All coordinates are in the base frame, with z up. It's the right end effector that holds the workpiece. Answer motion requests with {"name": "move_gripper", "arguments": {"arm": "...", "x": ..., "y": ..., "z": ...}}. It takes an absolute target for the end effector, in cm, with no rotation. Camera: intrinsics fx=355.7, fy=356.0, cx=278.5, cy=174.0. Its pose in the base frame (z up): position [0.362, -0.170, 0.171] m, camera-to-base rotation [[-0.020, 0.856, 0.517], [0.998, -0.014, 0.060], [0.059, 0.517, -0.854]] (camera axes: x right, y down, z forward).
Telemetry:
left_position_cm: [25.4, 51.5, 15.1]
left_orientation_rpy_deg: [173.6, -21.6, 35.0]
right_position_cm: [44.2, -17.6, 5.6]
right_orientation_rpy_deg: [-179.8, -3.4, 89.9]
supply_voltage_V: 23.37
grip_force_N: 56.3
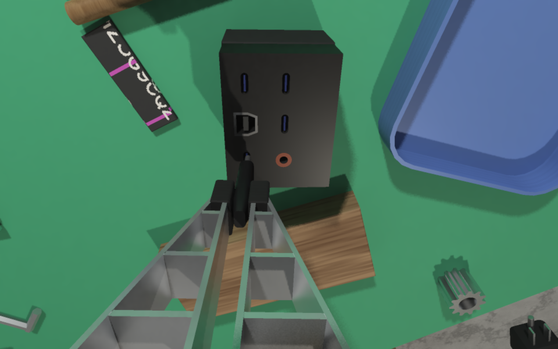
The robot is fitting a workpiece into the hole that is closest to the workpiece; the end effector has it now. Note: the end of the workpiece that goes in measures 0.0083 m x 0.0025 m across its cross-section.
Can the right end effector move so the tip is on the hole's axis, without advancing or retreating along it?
{"name": "move_gripper", "arguments": {"arm": "right", "x": 44.1, "y": -17.7, "z": 5.6}}
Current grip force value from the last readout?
56.3 N
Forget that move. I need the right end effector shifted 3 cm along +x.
{"name": "move_gripper", "arguments": {"arm": "right", "x": 47.2, "y": -17.6, "z": 5.6}}
